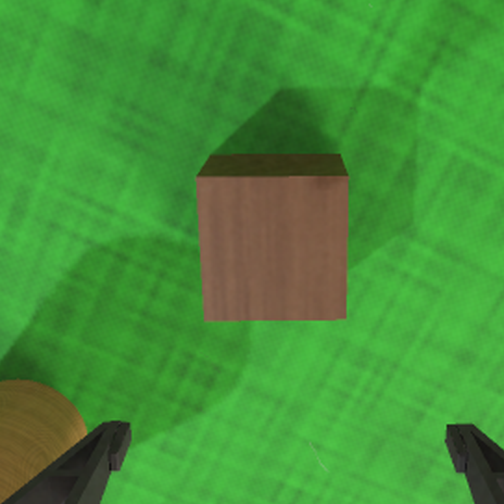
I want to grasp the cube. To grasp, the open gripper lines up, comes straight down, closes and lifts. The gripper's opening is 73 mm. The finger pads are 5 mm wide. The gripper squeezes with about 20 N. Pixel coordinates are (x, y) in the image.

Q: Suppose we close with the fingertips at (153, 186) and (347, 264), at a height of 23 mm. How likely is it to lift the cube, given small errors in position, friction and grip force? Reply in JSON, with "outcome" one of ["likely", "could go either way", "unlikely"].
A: {"outcome": "could go either way"}
